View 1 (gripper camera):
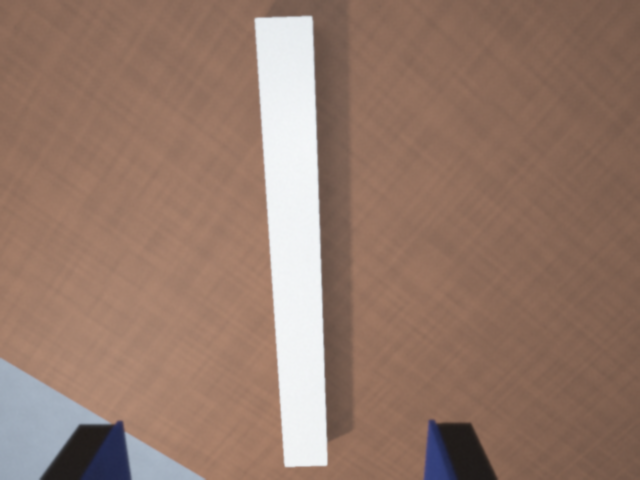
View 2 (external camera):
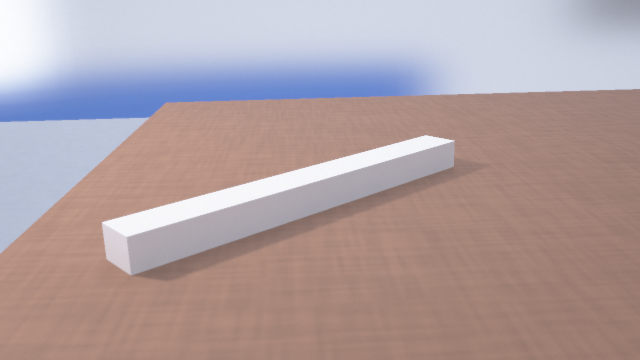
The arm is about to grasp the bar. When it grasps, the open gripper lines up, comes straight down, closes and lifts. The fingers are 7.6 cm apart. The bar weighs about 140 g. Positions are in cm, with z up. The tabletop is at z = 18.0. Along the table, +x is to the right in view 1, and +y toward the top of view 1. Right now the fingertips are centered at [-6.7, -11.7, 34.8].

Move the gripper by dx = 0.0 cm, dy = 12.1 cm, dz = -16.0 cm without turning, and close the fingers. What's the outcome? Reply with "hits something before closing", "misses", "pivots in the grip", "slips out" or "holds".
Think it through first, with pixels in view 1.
Open fingertips: [222, 27] and [371, 28]
Their height above the table: 0.8 cm
Way in: clear.
The fingers overlap it by 1.3 cm from their tips.
Width at the pads: 2.7 cm
Once gripped, the pads press on it head-on.
Weight: about 140 g
Center of mass: [297, 268], 12.9 cm horizontally from the middle of where it's gripped
The pads can hold that.
Answer: holds

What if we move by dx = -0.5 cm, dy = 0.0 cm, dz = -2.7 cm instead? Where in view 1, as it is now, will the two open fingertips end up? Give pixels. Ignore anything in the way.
[148, 388] and [391, 387]
